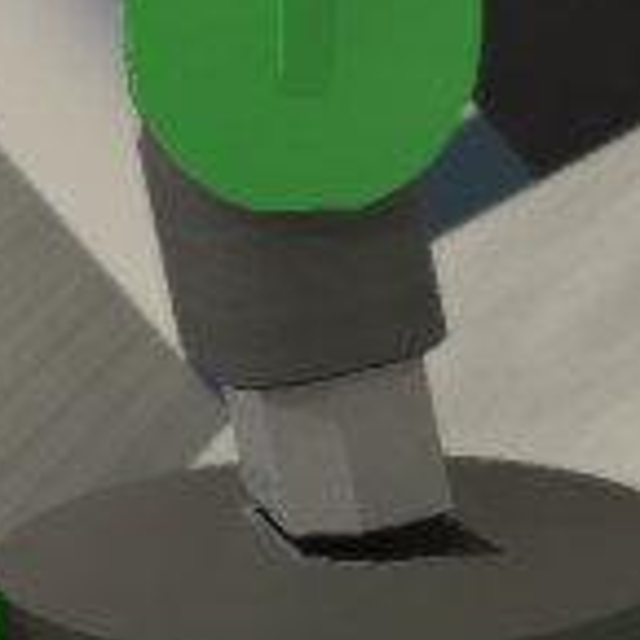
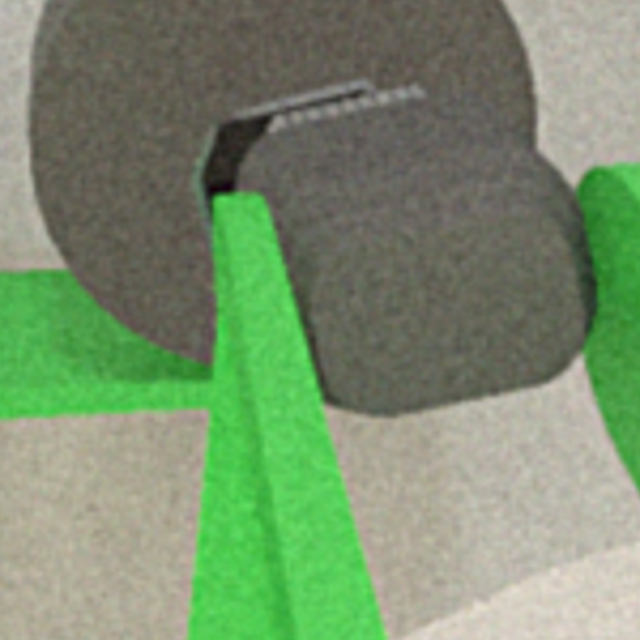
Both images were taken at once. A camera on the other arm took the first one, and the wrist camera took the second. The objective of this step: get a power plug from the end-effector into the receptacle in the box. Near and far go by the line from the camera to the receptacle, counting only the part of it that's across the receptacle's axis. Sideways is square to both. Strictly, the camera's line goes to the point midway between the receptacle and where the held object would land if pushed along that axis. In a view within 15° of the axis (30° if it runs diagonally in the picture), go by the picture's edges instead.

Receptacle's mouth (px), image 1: (354, 523)
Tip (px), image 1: (336, 494)
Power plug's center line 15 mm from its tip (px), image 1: (299, 314)
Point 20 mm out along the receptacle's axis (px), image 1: (330, 265)
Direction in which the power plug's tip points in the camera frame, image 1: [0.21, 0.98, 0.06]
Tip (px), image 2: (357, 156)
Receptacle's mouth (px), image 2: (303, 161)
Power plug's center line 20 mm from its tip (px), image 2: (399, 231)
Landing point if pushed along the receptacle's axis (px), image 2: (354, 152)
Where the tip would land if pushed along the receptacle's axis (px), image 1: (337, 506)
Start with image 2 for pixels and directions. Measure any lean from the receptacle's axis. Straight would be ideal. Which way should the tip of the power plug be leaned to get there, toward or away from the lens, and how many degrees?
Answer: Toward the lens, 7°
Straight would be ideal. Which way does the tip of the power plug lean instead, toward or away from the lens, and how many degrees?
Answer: Away from the lens, 7°
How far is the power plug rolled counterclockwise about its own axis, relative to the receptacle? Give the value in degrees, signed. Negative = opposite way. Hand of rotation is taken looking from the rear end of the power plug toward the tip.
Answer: -1
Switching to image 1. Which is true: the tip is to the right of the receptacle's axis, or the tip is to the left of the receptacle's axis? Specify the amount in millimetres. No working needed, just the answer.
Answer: 1 mm left
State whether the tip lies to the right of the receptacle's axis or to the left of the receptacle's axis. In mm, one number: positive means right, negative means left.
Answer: -1
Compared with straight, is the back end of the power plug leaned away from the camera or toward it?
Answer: Toward the camera
